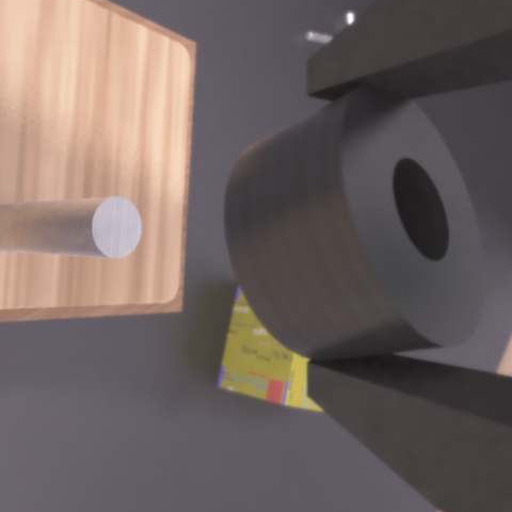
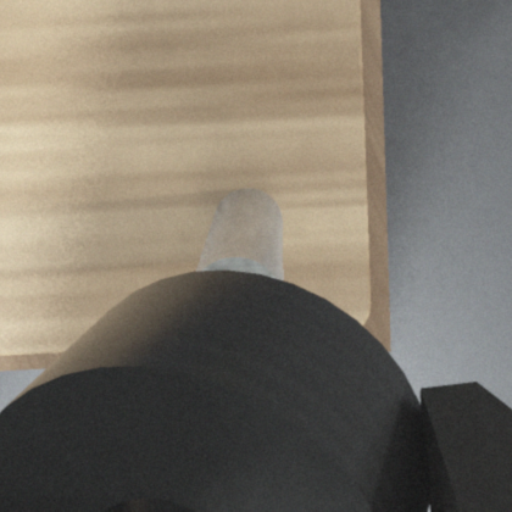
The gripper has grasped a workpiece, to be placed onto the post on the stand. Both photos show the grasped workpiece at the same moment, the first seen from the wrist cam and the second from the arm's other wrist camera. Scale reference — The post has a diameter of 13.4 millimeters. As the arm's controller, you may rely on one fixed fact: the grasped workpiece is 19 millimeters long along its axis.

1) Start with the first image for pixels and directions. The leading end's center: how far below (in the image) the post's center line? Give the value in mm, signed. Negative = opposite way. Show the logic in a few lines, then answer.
Leading end at (305, 244), post at (117, 227)
Gap along the axis ≈ 46.8 mm
Pushed straight on, it lands at (118, 240)
Its miss has a component of 12.7 px down in the image
Scale that way ≈ 4.63 px/mm
Offset = 12.7 / 4.63 = 2.7 mm
=> 2.7

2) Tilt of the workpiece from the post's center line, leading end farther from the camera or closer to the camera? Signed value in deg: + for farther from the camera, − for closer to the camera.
4

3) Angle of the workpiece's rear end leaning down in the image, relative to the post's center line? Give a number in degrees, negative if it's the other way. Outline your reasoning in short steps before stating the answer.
Leading end at (305, 244)
10 mm back along its center line: (361, 227)
If it were straight, that would be at (365, 246)
The difference has a component of 18.7 px up in the image
At about 7.02 px/mm, that's 18.7 / 7.02 = 2.7 mm
Its rear end leans asin(2.7 / 10) = 16° that way, so its leading end points down in the image
=> -16

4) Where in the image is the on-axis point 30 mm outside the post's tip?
(223, 227)

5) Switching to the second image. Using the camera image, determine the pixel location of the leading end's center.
(241, 447)

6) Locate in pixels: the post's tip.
(235, 303)

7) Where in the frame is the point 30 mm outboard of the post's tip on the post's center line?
(223, 383)

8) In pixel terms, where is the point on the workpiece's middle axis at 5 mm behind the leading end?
(225, 476)

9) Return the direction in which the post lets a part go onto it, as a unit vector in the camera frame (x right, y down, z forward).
[0.01, -0.21, 0.98]

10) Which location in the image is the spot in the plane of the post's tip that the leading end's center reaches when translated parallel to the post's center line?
(255, 300)

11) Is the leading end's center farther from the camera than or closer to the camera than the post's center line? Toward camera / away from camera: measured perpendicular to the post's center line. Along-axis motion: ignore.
closer

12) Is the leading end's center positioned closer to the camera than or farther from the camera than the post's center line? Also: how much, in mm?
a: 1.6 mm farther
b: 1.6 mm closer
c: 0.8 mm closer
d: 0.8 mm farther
c
